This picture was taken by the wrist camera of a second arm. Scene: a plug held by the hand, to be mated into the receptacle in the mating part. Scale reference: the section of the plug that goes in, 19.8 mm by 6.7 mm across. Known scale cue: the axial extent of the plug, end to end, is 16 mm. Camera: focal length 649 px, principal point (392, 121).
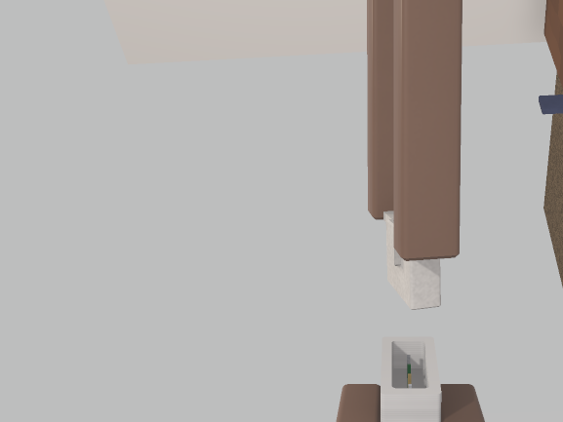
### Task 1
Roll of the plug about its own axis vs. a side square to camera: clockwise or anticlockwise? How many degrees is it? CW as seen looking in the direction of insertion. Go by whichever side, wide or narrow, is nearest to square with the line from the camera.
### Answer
16 degrees anticlockwise
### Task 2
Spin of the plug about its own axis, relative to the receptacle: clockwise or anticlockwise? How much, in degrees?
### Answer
15 degrees anticlockwise
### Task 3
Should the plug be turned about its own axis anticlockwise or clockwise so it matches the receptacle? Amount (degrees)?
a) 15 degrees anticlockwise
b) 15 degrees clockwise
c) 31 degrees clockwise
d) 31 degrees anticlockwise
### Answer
b
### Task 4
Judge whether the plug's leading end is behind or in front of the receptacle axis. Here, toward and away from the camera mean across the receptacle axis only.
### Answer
Behind
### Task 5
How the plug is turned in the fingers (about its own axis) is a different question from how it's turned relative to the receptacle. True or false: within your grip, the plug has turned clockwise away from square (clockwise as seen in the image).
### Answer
False
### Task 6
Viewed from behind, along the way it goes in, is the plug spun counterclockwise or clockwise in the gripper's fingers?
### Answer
counterclockwise
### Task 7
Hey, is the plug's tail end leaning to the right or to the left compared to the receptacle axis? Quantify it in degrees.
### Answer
1 degree left
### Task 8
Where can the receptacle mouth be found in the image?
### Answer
(409, 362)
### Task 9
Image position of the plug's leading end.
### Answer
(412, 293)
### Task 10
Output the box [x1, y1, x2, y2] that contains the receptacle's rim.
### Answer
[391, 340, 429, 388]
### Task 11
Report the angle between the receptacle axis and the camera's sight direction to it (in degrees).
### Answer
63
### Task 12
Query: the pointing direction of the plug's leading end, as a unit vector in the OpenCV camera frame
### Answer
[0.02, 1.00, 0.08]
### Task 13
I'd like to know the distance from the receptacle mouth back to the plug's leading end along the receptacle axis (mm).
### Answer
11.9
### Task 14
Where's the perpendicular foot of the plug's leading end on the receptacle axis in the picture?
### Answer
(409, 308)
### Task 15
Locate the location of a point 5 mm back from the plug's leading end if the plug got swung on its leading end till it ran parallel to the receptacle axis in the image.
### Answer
(412, 271)
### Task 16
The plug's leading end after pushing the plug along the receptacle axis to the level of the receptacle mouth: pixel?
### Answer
(412, 344)
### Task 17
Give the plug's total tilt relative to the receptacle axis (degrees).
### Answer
2
